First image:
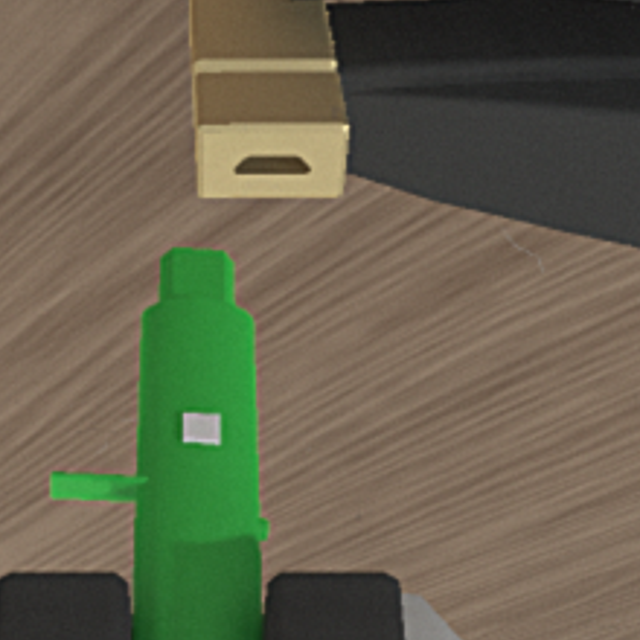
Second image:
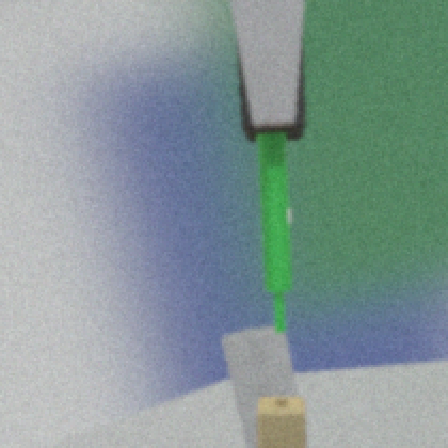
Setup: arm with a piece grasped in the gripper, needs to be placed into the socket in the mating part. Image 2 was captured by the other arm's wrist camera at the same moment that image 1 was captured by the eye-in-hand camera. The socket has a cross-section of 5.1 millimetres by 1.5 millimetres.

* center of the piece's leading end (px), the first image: [197, 253]
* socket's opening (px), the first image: [272, 165]
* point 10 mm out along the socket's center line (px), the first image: [283, 266]
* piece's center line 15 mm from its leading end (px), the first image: [197, 448]
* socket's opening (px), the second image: [281, 403]
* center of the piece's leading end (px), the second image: [281, 331]
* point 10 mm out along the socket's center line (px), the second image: [281, 326]
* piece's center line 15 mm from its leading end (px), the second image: [275, 217]
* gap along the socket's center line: 9 mm
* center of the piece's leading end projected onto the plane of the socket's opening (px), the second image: [281, 395]
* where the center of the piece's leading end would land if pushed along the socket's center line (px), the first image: [193, 167]
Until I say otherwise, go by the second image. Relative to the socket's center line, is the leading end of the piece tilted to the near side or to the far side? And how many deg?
2° to the near side
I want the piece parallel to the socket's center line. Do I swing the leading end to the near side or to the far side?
far side
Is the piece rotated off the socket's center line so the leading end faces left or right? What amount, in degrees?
3° right
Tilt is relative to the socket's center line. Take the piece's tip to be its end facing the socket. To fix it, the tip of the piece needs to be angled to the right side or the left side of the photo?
It needs to be angled to the left side.
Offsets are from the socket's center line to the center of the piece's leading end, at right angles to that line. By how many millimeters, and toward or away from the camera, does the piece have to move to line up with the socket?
5 mm toward the camera.
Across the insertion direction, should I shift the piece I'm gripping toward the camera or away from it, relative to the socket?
I should shift it toward the camera.
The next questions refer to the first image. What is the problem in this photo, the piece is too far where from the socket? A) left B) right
A
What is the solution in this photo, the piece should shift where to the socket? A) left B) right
B
